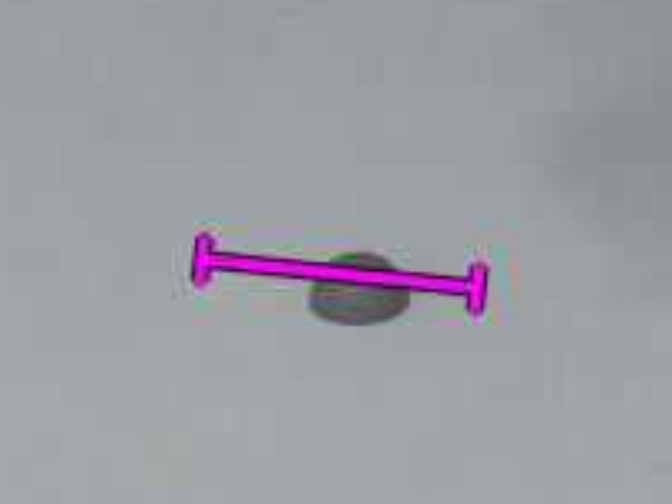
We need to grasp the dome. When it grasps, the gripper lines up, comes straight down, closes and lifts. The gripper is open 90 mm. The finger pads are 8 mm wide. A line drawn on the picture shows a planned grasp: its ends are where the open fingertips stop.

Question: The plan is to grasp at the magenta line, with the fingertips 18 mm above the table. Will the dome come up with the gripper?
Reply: No
